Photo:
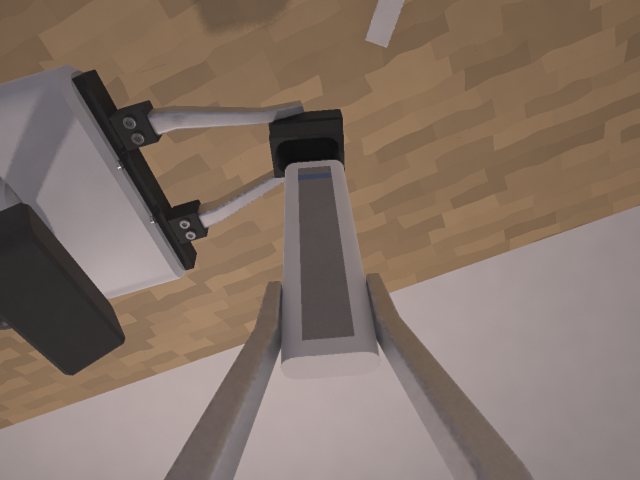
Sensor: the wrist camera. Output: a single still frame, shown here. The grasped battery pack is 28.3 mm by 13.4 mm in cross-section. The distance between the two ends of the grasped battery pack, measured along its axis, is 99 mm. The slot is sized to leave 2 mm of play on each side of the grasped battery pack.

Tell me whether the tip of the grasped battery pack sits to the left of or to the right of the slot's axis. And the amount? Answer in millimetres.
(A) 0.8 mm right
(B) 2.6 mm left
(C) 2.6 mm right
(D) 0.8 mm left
C
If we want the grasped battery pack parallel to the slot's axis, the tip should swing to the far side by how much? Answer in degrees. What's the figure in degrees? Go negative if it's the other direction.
8.8
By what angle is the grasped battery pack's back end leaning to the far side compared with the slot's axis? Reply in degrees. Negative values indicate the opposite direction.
8.8
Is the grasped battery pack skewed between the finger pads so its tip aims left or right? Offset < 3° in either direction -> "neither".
neither
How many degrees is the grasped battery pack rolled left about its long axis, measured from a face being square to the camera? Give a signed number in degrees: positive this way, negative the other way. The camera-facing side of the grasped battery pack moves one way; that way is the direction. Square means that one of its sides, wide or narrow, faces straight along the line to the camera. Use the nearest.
-0.1
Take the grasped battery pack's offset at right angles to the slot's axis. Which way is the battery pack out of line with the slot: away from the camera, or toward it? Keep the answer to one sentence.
It is out of line away from the camera.
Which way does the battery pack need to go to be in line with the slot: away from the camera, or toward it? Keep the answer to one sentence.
It needs to go toward the camera.
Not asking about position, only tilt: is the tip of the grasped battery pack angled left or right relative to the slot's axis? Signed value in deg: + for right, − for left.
-0.3
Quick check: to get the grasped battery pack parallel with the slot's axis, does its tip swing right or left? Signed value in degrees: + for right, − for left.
0.3
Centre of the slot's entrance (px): (308, 156)
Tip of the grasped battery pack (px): (314, 173)
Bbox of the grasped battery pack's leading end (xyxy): [285, 159, 343, 186]
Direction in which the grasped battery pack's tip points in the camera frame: [-0.06, -0.69, 0.73]
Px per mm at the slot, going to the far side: 1.9
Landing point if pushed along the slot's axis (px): (313, 163)
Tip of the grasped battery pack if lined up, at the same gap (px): (308, 165)
